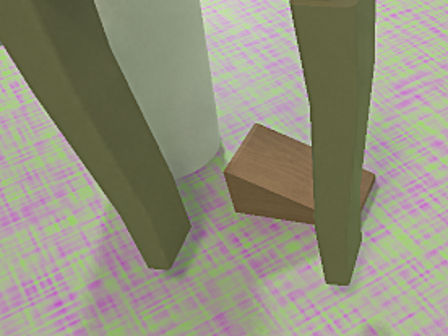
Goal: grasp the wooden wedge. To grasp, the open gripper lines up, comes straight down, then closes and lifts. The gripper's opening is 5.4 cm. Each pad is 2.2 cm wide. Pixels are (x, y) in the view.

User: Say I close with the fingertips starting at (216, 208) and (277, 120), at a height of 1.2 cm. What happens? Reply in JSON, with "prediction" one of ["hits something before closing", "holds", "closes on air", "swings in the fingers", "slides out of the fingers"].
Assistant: {"prediction": "holds"}
